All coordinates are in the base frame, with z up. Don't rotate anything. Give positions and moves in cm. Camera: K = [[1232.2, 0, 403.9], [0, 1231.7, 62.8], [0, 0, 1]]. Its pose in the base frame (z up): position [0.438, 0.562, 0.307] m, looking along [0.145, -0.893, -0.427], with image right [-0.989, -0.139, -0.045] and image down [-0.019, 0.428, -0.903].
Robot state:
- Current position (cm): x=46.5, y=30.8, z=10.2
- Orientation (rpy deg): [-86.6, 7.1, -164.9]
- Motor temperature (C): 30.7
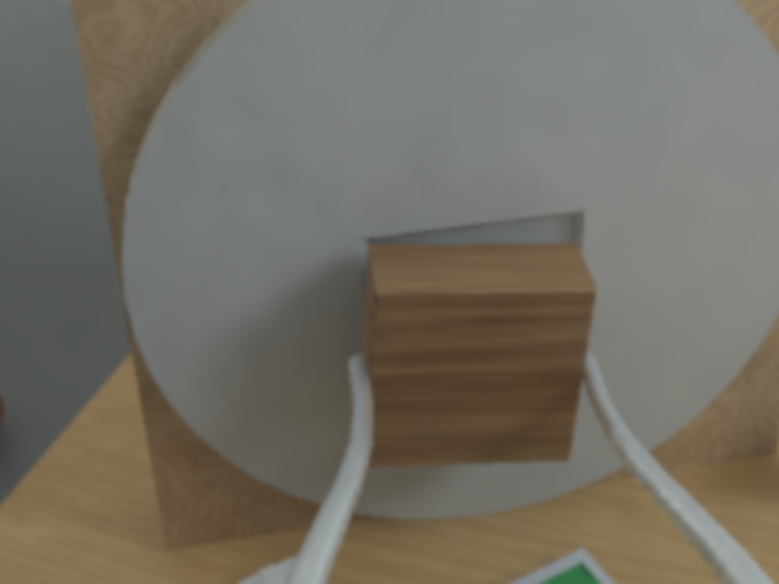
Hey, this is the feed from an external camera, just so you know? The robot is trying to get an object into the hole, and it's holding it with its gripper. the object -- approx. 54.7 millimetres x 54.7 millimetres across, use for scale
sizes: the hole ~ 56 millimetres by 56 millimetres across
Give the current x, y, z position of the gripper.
x=46.5, y=30.8, z=10.2

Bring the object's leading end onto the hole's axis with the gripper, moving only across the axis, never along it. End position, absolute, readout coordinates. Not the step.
x=46.1, y=30.7, z=10.1
